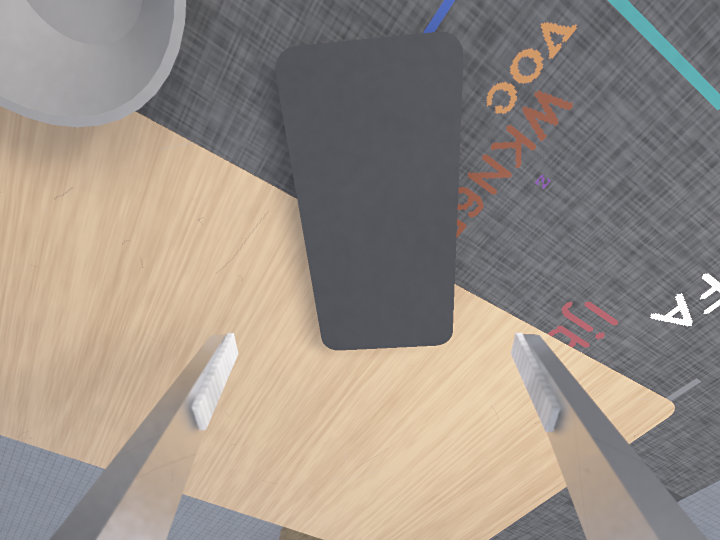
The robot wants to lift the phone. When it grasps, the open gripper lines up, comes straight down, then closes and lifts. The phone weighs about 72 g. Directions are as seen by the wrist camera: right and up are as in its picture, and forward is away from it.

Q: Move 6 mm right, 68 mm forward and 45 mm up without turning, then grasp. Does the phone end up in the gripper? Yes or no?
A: Yes

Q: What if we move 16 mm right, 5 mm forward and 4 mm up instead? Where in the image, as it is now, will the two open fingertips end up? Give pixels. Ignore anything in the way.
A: (294, 326) and (559, 326)
